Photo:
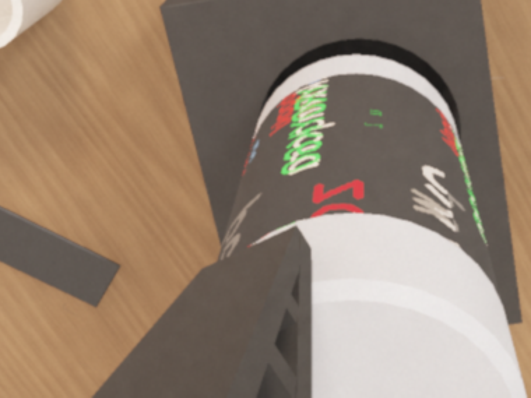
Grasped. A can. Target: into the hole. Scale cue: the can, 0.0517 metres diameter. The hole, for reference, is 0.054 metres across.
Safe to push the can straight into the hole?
Yes. It's lined up and straight, so guide it straight in.

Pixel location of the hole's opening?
(359, 135)

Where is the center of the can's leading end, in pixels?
(356, 148)

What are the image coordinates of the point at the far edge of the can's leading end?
(355, 230)

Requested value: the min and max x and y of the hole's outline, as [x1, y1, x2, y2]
[257, 38, 461, 225]

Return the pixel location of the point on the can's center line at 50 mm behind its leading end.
(354, 253)

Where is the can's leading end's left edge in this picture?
(263, 147)

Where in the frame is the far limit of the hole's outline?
(358, 225)

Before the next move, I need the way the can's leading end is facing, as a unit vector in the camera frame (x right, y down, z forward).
[-0.01, -0.32, 0.95]

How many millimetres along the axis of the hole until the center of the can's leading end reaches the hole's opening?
7.9 mm

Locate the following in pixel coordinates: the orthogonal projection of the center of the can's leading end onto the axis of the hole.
(359, 148)

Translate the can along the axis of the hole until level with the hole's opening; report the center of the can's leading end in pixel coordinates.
(356, 136)
